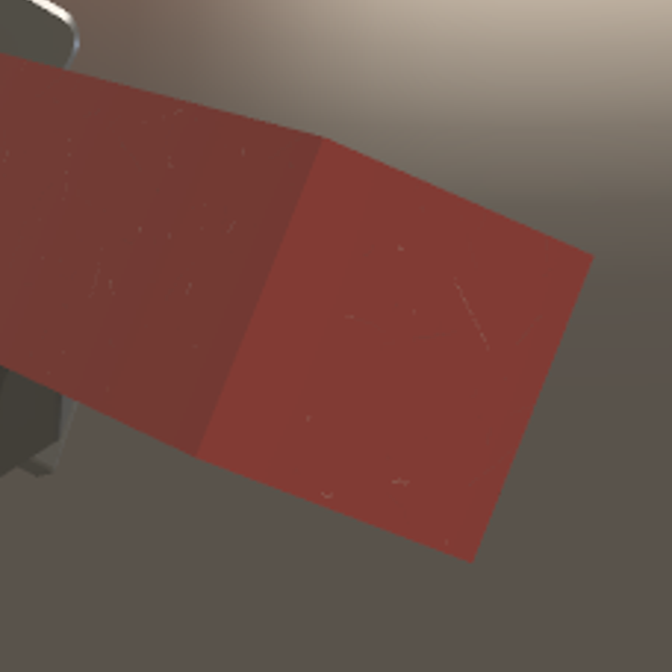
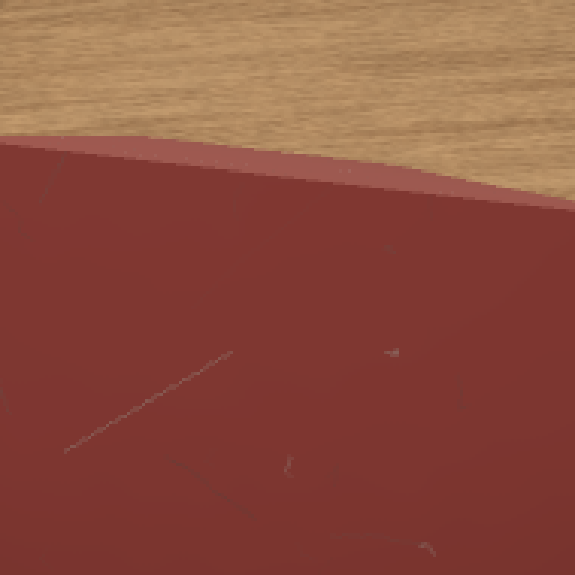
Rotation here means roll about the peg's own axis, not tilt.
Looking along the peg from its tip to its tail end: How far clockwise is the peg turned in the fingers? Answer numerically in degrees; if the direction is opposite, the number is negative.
-7
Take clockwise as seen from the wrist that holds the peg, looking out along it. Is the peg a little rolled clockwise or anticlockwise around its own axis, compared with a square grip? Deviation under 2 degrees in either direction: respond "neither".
clockwise
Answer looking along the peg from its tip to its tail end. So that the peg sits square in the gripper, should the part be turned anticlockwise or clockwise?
clockwise
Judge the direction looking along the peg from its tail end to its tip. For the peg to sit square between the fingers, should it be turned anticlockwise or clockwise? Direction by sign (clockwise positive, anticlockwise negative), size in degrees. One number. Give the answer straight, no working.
-7
